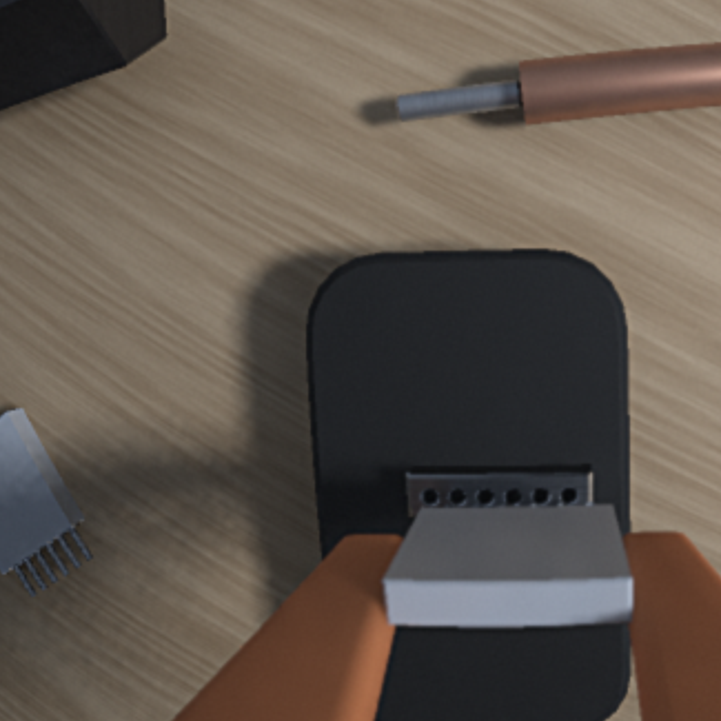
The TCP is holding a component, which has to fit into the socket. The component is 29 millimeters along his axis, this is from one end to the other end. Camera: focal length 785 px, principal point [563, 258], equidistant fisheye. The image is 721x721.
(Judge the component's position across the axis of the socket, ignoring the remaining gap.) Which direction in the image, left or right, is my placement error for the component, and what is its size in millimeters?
Right, 2.8 mm

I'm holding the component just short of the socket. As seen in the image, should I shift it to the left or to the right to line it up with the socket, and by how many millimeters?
To the left, 2.8 mm

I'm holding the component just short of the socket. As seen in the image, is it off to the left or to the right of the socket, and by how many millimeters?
To the right, 2.8 mm
